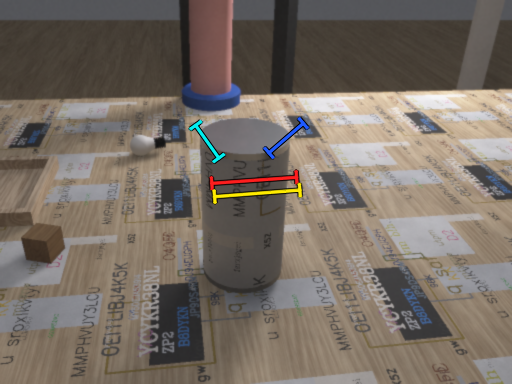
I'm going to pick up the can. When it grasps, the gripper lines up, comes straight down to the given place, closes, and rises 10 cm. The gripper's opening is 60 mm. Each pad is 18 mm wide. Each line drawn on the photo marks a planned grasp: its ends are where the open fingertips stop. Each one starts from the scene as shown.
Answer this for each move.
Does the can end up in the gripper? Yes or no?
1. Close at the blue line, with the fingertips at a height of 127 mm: No
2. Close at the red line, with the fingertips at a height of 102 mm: No
